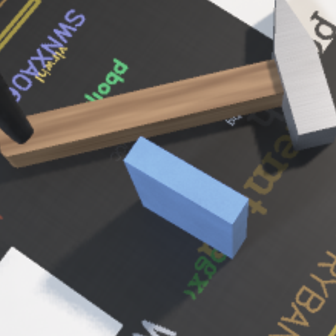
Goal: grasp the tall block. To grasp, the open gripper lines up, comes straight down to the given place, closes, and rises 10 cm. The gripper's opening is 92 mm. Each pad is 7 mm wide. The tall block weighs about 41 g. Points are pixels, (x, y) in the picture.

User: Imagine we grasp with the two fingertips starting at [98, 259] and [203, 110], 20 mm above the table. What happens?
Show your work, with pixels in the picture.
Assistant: Way in: clear.
The fingers overlap it by 44 mm from their tips.
Width at the pads: 12 mm
Once gripped, the pads press on it head-on.
Weight: about 41 g
Center of mass: [190, 202], 26 mm horizontally from the middle of where it's gripped
The pads can hold that.
Answer: It's held firmly, and lifts cleanly.
